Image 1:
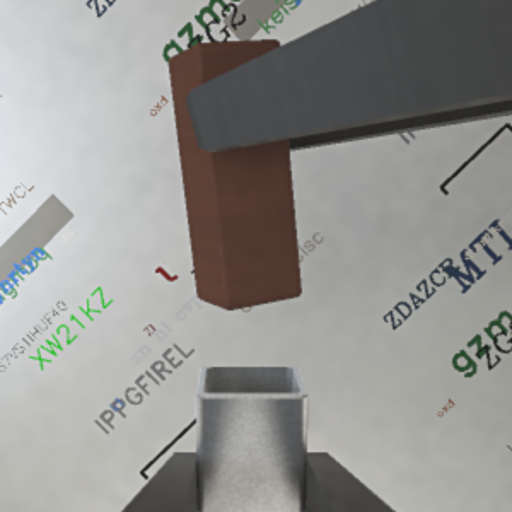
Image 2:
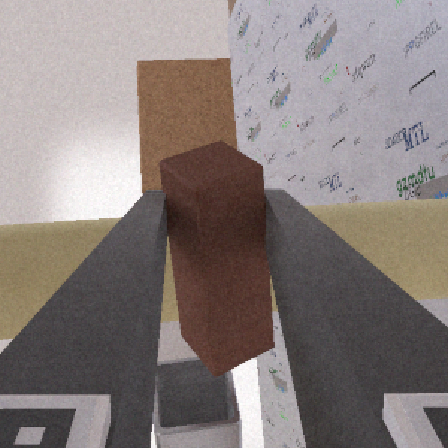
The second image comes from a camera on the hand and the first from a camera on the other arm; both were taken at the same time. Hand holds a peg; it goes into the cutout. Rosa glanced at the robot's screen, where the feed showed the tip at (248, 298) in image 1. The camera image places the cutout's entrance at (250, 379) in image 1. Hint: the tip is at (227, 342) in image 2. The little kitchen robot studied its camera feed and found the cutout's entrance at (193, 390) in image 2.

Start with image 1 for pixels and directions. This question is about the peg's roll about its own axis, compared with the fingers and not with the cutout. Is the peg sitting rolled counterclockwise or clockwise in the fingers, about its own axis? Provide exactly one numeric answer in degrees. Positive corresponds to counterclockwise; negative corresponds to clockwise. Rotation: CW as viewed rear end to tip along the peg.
29

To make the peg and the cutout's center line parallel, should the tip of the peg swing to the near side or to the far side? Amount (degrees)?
1° to the near side

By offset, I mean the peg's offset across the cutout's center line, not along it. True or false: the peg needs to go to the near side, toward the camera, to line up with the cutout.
True

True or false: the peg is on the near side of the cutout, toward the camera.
False

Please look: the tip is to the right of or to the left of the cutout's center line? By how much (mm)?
0.6 mm left

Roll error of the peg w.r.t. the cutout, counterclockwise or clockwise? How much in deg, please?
24° counterclockwise
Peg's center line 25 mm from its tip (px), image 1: (235, 179)
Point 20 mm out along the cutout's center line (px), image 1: (251, 283)
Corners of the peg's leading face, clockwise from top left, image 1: (200, 300), (265, 287), (299, 296), (229, 311)
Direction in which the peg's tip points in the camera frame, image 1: [0.11, 0.96, 0.24]
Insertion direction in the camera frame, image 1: [0.00, 0.97, 0.22]
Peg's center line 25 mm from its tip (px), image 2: (218, 258)
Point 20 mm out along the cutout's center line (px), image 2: (188, 334)
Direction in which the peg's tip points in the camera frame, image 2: [0.10, 0.93, 0.35]
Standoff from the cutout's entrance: 15.2 mm
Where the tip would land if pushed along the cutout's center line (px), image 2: (229, 384)
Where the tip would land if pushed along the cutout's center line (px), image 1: (248, 367)
